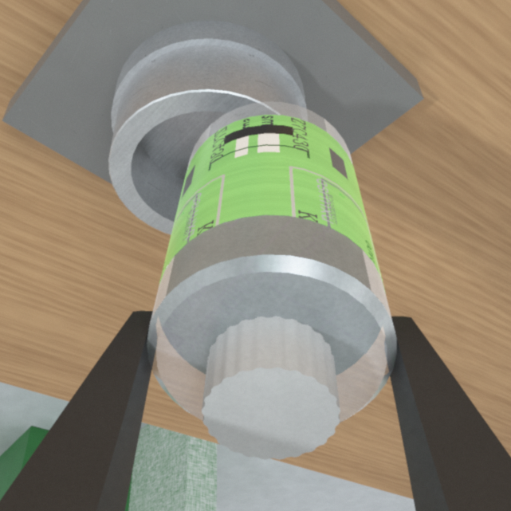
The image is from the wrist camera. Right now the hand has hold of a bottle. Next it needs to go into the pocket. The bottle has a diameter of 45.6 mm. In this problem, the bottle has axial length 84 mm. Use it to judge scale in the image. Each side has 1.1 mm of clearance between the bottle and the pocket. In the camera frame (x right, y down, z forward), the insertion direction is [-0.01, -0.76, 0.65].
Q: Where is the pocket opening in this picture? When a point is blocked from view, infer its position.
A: (208, 175)
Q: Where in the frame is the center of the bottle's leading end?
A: (269, 177)
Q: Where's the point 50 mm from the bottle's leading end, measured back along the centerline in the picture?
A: (270, 289)
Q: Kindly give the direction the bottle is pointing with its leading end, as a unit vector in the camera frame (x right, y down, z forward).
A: [0.05, -0.57, 0.82]
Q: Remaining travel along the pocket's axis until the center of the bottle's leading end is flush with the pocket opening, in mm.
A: 14.9 mm
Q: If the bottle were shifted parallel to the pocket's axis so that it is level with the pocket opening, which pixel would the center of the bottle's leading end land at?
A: (267, 143)
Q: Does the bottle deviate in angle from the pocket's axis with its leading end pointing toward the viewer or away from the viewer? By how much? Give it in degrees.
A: Away, 14.1°
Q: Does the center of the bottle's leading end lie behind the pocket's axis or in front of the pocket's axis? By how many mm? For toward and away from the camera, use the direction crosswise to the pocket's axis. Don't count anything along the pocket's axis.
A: In front, 11.9 mm
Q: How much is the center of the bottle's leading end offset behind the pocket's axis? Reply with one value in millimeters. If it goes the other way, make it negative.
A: -11.9
